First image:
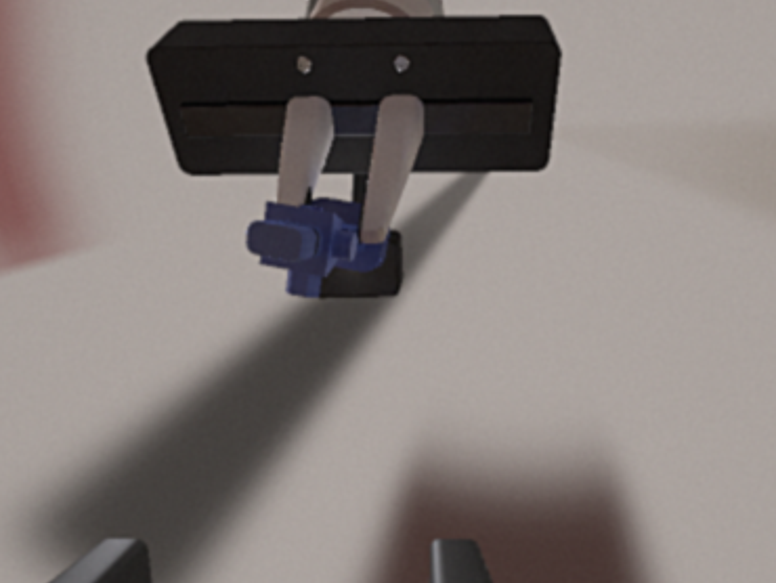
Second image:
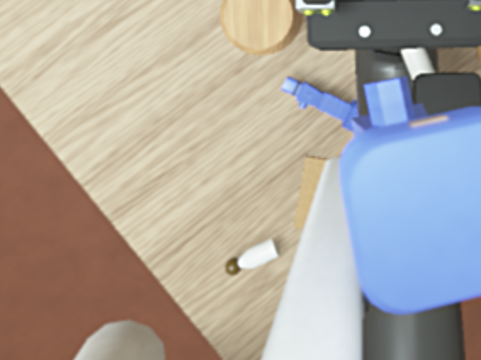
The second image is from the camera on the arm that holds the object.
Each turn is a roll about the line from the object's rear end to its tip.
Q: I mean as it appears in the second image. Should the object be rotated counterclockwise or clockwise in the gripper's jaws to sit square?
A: clockwise
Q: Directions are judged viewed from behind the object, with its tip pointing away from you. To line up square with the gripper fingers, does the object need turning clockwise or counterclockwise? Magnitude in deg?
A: 11 degrees clockwise
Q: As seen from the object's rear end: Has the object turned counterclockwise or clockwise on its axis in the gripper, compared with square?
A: counterclockwise
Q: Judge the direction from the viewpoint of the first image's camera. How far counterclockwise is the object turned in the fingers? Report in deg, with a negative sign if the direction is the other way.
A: -11
